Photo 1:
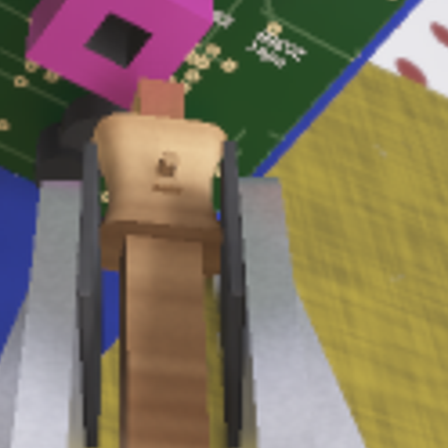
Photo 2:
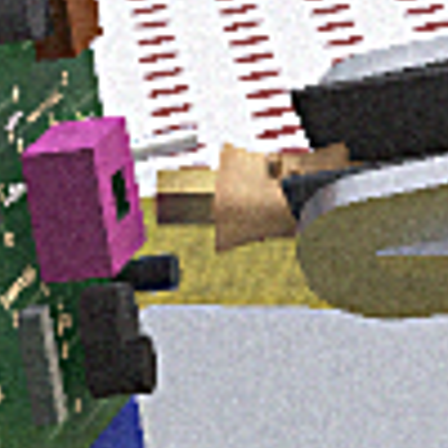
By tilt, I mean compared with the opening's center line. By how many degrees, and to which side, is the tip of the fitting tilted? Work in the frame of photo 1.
2° to the left

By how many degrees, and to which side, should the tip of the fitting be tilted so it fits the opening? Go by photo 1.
2° to the right

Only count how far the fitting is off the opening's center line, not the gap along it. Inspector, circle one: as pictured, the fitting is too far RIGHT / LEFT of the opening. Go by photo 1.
Right

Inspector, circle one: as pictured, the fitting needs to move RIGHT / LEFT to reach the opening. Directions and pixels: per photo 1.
Left

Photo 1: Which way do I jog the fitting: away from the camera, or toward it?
toward

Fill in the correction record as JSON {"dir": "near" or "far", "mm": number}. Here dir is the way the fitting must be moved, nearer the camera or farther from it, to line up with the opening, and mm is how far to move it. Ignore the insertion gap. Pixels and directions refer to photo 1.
{"dir": "near", "mm": 5}

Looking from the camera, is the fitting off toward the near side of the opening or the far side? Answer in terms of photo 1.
Far side

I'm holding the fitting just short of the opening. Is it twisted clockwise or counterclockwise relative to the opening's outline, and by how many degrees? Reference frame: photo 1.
Counterclockwise, 21 degrees.

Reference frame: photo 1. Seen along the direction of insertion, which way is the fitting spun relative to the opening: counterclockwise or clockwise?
It's spun counterclockwise.

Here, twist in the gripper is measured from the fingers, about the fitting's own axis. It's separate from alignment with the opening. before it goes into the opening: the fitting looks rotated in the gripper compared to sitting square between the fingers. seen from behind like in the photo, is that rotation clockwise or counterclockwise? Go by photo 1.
clockwise

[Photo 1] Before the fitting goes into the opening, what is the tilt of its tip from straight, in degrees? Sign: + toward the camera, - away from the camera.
+11°
